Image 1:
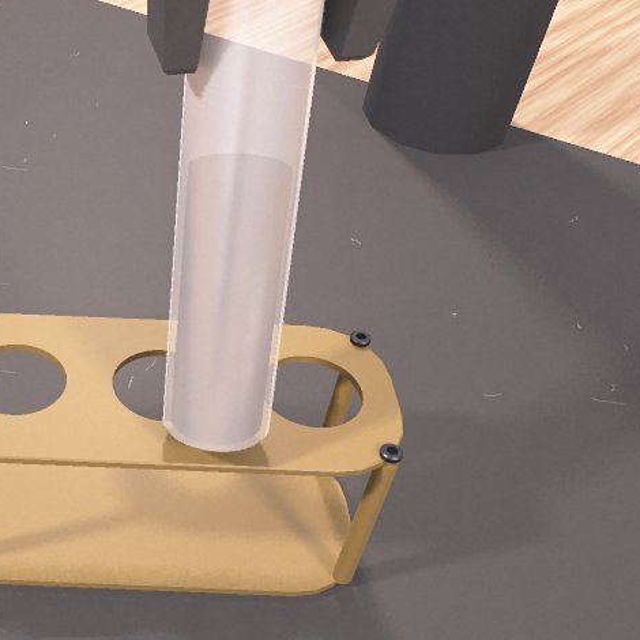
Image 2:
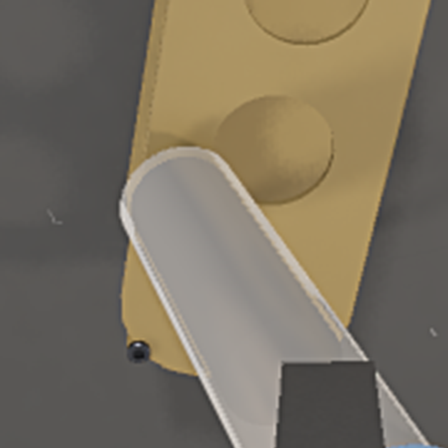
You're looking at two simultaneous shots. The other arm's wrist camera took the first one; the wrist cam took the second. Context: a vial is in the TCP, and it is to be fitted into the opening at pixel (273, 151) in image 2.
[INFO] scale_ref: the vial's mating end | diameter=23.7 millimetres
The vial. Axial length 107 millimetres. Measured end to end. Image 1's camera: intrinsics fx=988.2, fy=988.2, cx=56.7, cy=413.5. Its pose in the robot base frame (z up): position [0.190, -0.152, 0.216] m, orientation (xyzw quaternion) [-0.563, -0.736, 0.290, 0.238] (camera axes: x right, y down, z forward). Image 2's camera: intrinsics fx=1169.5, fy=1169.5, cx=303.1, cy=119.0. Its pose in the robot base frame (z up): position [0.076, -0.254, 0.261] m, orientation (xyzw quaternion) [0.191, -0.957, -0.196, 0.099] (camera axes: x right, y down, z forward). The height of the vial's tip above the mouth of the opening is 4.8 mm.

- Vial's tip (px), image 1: (215, 426)
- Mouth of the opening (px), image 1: (163, 384)
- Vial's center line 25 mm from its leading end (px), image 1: (224, 326)
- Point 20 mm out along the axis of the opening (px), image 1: (172, 321)
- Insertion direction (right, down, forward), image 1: [-0.02, 0.70, 0.72]
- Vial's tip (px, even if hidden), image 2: (177, 198)
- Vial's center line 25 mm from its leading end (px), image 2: (216, 261)
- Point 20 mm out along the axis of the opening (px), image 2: (283, 198)
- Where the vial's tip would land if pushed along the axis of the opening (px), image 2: (177, 187)
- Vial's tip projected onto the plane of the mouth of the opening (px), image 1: (212, 440)
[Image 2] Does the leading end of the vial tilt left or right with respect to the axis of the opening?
Left
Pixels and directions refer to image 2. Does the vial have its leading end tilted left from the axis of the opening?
Yes
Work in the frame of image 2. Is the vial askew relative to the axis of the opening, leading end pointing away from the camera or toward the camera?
Toward
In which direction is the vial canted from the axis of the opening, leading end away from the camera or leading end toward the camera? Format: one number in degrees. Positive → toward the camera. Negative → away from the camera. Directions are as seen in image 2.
2
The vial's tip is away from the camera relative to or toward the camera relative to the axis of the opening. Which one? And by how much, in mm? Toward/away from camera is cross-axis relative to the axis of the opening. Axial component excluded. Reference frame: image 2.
5 mm away
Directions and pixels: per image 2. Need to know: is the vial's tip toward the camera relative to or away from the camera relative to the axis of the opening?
Away
